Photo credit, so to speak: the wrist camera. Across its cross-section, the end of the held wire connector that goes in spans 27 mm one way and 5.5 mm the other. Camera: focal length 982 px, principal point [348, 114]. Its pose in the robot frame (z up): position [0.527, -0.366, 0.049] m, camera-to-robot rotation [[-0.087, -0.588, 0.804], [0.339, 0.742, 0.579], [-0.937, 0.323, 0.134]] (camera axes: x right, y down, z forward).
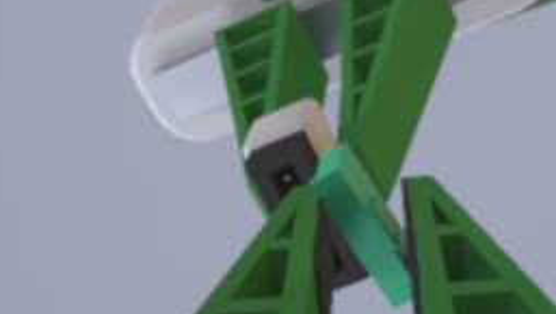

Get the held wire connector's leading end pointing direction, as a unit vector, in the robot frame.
[0.95, 0.30, -0.05]
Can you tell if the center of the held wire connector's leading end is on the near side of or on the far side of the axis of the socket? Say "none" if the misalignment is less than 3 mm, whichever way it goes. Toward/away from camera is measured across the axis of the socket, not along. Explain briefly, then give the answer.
Leading end at [370, 204], socket at [307, 222]
Gap along the axis ≈ 18.5 mm
Pushed straight in, it lands at [374, 165]
Its miss has a component of 67.5 px to the near side
Scale that way ≈ 4.3 px/mm
Offset = 67.5 / 4.3 = 15.7 mm
Answer: near side
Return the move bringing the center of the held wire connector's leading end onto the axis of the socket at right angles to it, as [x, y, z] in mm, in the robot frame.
[-1.6, 7.9, 18.0]
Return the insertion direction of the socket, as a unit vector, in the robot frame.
[0.95, 0.30, -0.05]
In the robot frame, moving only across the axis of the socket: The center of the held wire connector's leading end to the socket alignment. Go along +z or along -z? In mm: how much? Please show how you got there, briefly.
Move right ≈ -11.9 mm, along [-0.18, 0.45, -0.87]
Move to the far side ≈ 15.7 mm, along [-0.24, 0.84, 0.48]
z: -11.9 × -0.87 + 15.7 × 0.48 = 17.9 mm
Answer: 17.9 mm +z
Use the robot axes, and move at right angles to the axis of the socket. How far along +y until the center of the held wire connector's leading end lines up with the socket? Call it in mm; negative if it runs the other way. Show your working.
Move right ≈ -11.9 mm, along [-0.18, 0.45, -0.87]
Move to the far side ≈ 15.7 mm, along [-0.24, 0.84, 0.48]
y: -11.9 × 0.45 + 15.7 × 0.84 = 7.8 mm
Answer: +7.8
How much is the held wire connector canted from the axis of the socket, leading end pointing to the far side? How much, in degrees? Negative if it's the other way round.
0
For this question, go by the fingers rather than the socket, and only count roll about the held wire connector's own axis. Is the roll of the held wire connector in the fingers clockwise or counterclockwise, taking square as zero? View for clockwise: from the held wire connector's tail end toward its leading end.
counterclockwise
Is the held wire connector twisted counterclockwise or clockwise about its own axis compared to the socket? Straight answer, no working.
counterclockwise
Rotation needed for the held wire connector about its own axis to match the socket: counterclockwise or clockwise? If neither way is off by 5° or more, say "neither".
clockwise
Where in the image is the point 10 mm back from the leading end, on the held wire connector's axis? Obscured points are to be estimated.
[368, 228]
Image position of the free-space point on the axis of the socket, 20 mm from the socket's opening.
[297, 269]
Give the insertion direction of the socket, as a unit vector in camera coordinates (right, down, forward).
[0.06, -0.35, 0.93]
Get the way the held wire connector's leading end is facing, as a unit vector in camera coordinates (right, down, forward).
[0.06, -0.35, 0.93]
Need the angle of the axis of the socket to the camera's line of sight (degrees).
28
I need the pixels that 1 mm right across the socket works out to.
4.7
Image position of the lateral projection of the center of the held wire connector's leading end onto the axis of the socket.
[298, 265]
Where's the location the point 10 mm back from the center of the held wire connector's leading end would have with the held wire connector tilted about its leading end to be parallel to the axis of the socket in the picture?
[368, 228]
